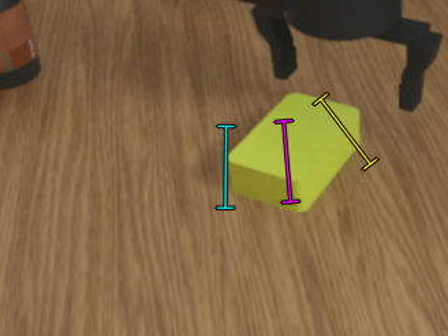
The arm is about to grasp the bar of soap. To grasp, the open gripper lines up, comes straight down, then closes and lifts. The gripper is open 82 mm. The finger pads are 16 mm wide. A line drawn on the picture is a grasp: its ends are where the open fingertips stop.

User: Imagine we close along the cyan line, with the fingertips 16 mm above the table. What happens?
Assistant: A finger catches its edge, and pushes it aside.
